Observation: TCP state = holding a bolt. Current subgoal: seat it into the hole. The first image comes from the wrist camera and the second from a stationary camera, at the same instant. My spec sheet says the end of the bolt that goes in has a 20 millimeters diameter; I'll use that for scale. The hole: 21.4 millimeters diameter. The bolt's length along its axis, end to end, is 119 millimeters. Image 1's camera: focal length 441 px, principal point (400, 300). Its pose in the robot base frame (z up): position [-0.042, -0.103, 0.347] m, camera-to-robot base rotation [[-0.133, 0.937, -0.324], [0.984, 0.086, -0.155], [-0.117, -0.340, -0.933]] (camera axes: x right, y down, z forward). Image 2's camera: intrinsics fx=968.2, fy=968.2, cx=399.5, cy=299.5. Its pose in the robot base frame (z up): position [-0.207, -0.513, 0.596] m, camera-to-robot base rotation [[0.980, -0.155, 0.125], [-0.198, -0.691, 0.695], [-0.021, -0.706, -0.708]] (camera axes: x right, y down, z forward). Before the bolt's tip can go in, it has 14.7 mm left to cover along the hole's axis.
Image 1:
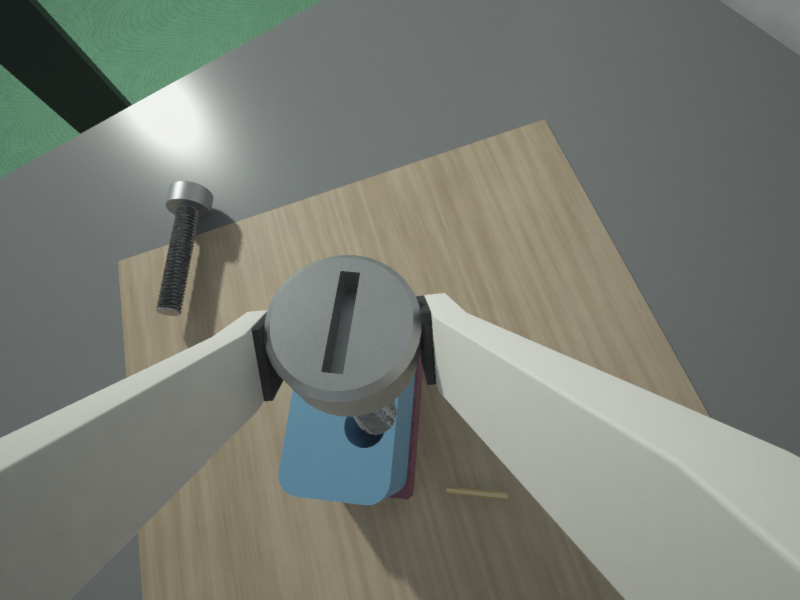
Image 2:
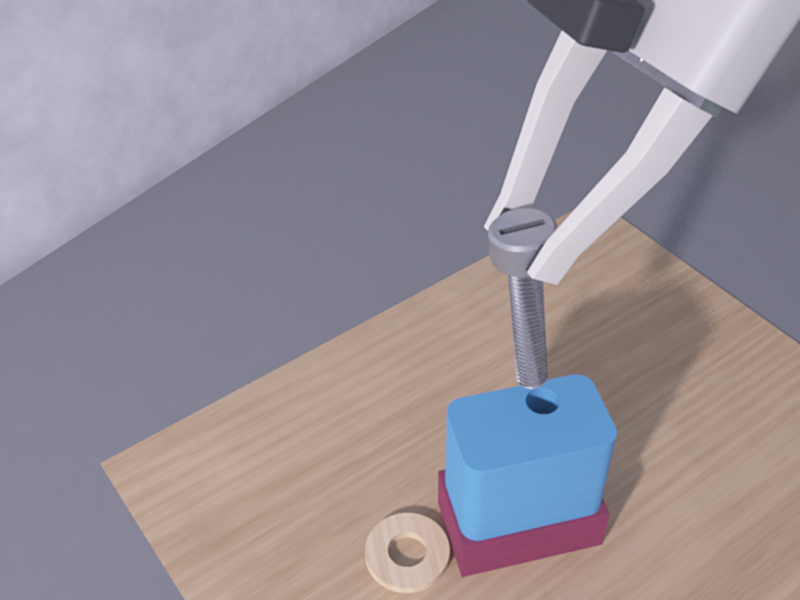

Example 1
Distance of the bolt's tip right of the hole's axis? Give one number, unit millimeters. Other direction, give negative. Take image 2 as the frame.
-8.1
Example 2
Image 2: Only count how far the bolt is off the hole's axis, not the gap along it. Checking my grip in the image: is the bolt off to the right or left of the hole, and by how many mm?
Left, 8.1 mm
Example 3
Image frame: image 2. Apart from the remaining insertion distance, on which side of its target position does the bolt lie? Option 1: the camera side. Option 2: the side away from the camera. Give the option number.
2
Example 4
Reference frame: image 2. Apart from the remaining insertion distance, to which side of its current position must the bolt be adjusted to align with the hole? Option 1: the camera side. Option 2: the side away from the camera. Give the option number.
1
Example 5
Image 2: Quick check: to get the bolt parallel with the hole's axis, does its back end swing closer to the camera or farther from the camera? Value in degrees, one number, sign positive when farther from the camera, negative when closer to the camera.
-2
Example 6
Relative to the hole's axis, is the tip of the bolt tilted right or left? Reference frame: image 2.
Right
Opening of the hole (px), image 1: (364, 426)
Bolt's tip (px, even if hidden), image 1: (376, 414)
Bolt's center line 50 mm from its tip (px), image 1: (367, 389)
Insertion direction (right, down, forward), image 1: [0.12, 0.34, 0.93]
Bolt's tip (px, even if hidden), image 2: (532, 378)
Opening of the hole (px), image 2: (542, 401)
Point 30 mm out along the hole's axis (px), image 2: (546, 370)
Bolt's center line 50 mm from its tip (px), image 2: (528, 319)
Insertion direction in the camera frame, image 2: [0.02, 0.71, 0.71]
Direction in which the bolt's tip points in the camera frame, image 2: [0.13, 0.74, 0.66]
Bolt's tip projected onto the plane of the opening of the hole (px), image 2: (530, 393)
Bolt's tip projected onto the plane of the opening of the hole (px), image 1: (381, 416)
